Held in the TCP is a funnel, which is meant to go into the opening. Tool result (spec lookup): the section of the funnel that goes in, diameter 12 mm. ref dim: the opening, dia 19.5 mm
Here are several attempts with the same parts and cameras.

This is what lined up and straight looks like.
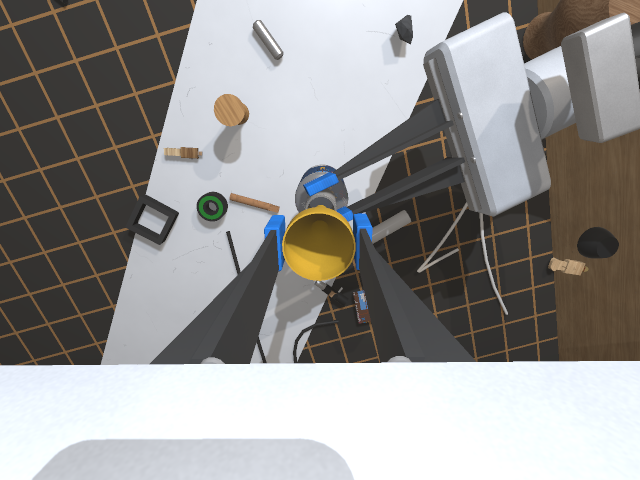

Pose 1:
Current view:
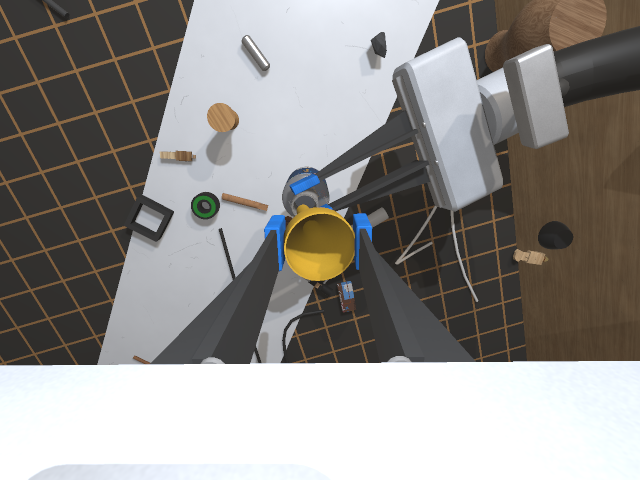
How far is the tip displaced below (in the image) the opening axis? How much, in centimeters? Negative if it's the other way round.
-0.66

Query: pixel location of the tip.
(303, 211)

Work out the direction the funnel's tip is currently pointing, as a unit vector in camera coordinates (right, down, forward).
[-0.17, -0.33, 0.93]

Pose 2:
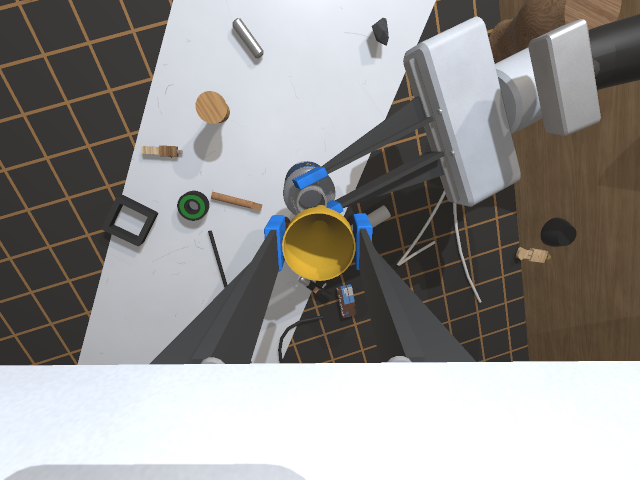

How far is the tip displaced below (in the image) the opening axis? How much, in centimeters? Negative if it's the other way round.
0.36

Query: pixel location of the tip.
(320, 211)

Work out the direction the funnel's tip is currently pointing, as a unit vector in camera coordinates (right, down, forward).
[0.02, -0.32, 0.95]

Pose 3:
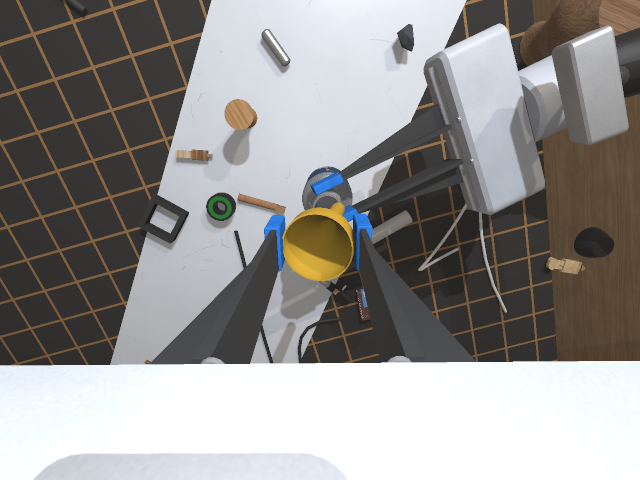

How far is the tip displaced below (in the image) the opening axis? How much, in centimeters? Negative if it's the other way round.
-0.41

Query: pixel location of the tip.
(338, 209)

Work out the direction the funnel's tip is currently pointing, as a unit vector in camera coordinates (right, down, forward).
[0.19, -0.35, 0.92]

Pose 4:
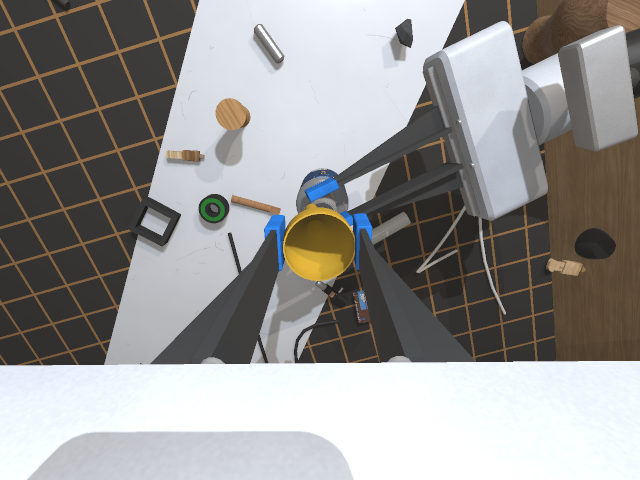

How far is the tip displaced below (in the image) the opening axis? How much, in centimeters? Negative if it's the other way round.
-0.58

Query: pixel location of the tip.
(311, 210)

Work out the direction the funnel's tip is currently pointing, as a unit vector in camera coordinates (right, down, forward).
[-0.08, -0.33, 0.94]

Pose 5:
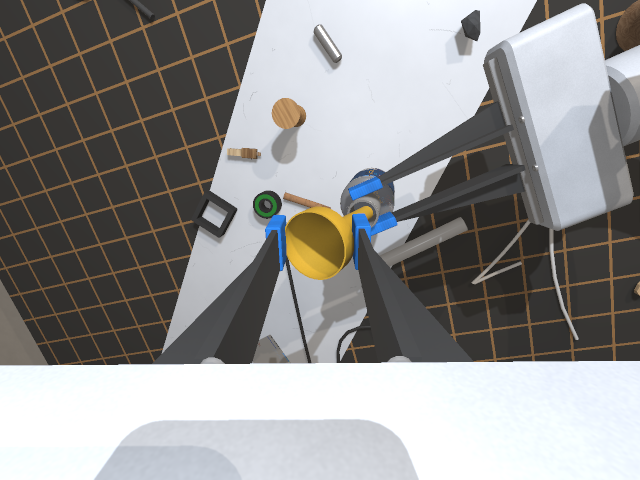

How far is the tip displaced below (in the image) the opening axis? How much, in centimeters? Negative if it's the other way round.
-0.40

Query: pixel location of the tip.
(366, 212)

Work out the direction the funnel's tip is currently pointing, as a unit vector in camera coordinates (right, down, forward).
[0.48, -0.30, 0.83]

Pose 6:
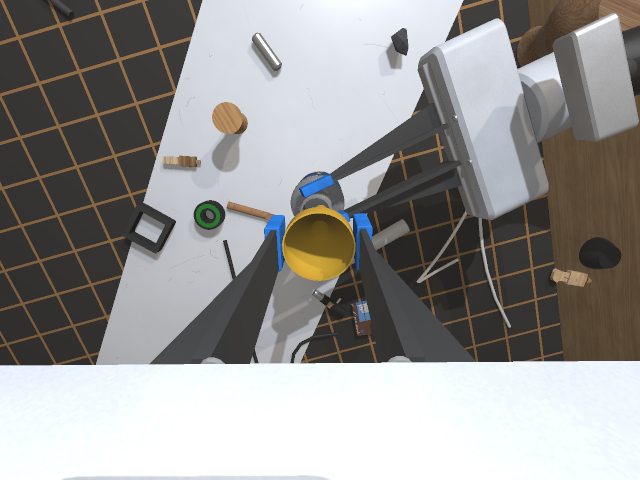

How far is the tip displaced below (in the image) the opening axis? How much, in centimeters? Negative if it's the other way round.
-0.03

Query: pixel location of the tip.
(320, 211)

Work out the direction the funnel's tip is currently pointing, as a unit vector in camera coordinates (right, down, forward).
[0.02, -0.32, 0.95]

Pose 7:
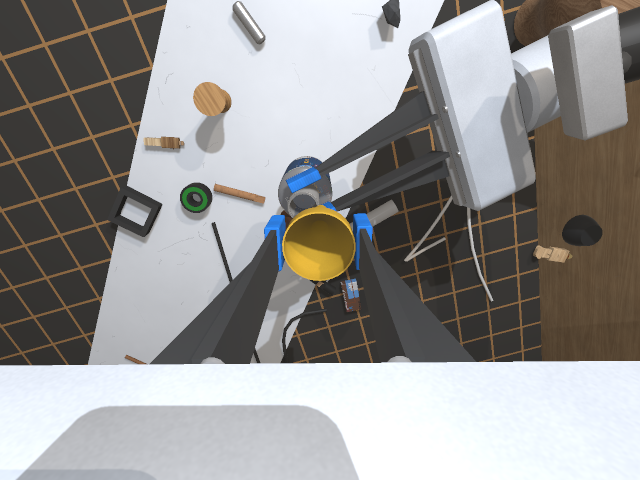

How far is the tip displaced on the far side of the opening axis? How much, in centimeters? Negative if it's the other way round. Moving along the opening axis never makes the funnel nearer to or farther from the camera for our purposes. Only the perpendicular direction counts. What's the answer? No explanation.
0.20

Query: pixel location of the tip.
(320, 211)

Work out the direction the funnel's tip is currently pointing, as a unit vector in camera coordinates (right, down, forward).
[0.02, -0.32, 0.95]
